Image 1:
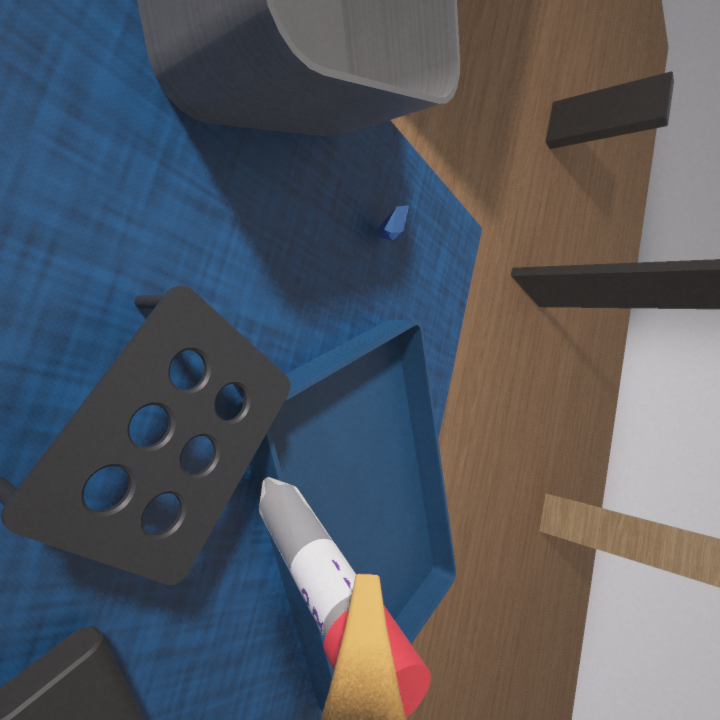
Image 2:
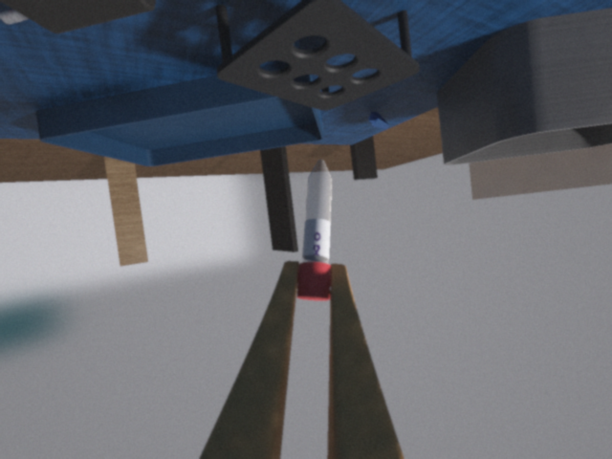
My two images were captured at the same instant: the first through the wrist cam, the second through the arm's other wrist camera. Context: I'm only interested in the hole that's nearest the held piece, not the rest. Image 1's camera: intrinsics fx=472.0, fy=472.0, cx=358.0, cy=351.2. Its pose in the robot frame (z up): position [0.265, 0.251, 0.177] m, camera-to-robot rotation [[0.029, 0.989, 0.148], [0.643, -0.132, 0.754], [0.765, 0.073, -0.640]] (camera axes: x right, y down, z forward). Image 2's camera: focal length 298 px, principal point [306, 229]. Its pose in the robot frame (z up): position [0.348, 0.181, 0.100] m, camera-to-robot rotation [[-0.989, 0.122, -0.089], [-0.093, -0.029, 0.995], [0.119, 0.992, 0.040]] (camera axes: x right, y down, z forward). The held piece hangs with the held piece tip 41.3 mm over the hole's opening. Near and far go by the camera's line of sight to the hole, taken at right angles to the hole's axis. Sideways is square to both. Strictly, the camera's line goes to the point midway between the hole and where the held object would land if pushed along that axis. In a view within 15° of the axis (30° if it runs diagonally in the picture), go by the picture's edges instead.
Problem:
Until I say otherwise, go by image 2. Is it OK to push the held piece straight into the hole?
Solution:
Not yet. Tilt the held piece's back end 9° to the right and 22° away from the viewer, pivoting on its leading end. Shift the held piece 3 mm to the left and 3 mm away from the viewer. Then slide it straight in.
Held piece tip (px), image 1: [267, 481]
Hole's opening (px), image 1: [200, 456]
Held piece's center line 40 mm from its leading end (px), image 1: [326, 579]
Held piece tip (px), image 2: [321, 160]
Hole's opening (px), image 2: [306, 82]
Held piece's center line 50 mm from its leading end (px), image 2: [315, 256]
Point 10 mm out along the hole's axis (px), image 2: [308, 101]
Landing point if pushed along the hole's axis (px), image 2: [311, 78]
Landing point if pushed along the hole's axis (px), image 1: [191, 452]

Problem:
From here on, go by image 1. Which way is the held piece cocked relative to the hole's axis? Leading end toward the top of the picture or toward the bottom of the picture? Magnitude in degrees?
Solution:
Up, 22°

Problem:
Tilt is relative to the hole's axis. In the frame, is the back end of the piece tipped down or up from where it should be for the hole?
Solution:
down
